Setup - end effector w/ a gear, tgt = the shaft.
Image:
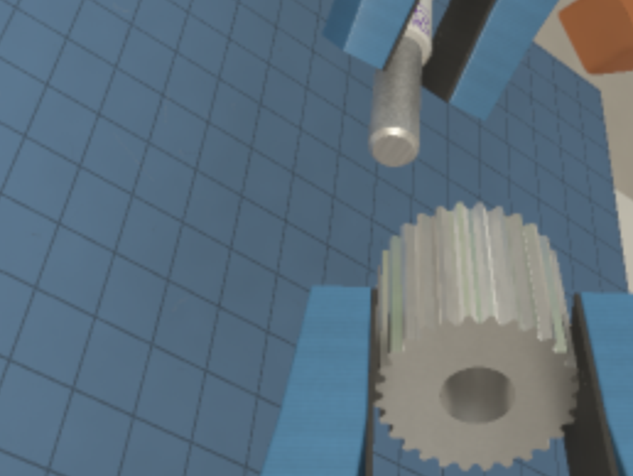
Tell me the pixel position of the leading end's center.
(467, 276)
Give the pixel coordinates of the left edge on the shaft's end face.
(372, 150)
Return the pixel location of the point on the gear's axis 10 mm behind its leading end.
(472, 336)
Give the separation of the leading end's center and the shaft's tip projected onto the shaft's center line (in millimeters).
26.7
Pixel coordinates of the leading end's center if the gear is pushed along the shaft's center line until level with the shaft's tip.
(464, 136)
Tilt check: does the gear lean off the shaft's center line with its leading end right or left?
left
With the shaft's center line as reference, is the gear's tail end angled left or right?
right
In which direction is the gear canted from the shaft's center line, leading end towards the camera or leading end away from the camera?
away
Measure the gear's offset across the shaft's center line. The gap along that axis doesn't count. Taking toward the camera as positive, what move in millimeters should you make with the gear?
-3.5 mm
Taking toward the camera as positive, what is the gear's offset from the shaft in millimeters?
3.5 mm
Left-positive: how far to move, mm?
11.4 mm
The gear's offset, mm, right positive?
11.4 mm
